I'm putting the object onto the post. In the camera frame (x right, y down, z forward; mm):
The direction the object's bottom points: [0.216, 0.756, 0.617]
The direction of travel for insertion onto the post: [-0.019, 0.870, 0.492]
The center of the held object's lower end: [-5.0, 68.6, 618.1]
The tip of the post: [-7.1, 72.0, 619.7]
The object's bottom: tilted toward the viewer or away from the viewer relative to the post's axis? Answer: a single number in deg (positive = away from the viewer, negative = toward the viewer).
10
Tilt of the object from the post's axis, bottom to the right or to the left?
right
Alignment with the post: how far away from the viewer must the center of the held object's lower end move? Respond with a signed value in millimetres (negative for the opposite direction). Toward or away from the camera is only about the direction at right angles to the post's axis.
-0.3
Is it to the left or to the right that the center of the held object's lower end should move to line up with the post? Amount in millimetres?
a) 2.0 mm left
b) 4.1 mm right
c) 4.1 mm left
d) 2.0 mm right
a
